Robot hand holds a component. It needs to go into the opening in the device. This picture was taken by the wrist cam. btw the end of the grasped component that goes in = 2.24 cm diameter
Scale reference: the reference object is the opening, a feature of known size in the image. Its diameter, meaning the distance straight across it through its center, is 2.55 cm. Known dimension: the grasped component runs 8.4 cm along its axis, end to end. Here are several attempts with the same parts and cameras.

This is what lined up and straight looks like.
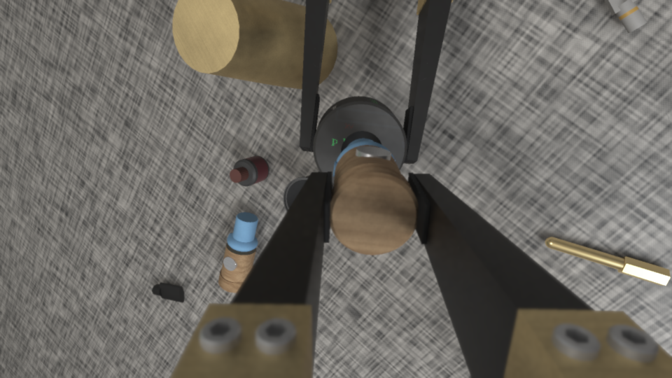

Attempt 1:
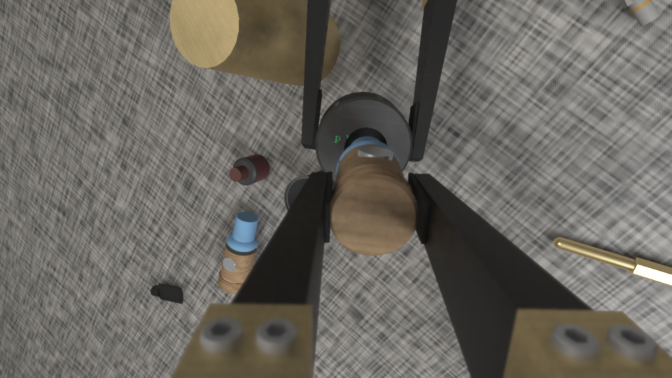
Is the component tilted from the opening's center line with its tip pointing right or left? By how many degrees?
1.6° right

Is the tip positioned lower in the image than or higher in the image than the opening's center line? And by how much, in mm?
2 mm lower

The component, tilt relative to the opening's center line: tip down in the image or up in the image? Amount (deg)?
1.3° up
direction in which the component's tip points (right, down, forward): [0.05, -0.37, 0.93]
